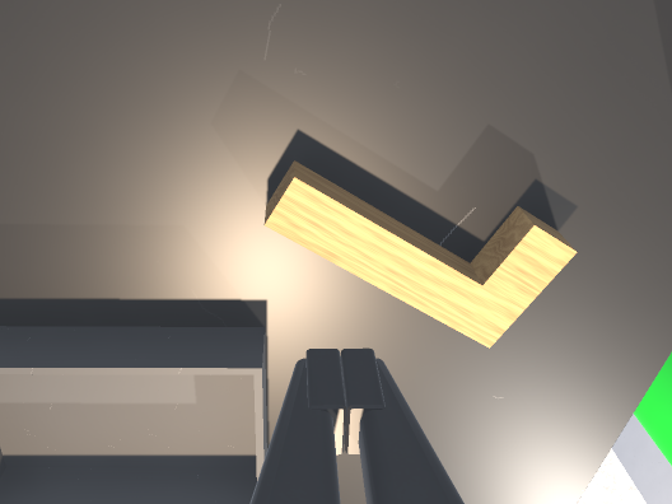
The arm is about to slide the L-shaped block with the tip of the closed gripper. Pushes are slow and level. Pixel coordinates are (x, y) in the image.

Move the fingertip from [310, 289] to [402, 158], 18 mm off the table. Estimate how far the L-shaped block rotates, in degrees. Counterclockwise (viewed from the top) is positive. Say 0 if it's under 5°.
-43
